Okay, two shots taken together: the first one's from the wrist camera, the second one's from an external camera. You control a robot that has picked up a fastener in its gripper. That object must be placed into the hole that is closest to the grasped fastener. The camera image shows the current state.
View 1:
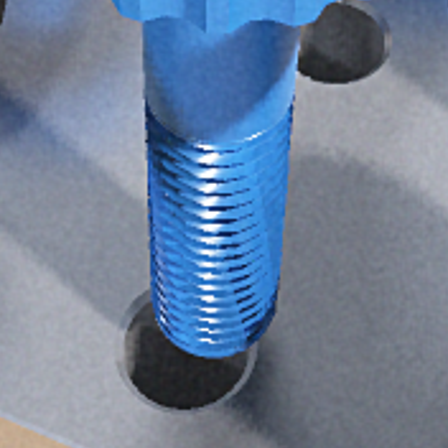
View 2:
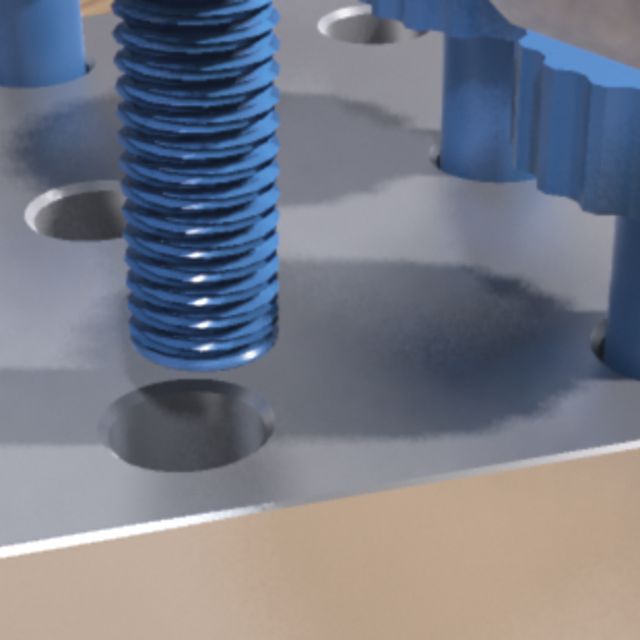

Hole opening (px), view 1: x=186, y=343
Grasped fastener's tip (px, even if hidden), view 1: x=214, y=301
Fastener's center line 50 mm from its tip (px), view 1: x=218, y=110
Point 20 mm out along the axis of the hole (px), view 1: x=181, y=279
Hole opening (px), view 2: x=186, y=423
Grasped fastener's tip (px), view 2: x=204, y=338
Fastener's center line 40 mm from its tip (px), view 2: x=196, y=36
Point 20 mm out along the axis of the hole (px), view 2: x=177, y=286
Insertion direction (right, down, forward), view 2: [0.04, 0.84, 0.55]
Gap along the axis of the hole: 10.3 mm
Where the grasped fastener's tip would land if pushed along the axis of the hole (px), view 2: x=208, y=406
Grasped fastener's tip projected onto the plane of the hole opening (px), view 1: x=215, y=332

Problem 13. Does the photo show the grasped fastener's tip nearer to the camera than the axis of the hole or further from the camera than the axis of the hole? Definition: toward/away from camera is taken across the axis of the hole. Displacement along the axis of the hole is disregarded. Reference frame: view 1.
Further

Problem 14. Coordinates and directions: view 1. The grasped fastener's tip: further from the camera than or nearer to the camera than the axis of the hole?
Further

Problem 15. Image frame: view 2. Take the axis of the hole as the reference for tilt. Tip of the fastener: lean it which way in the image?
Right
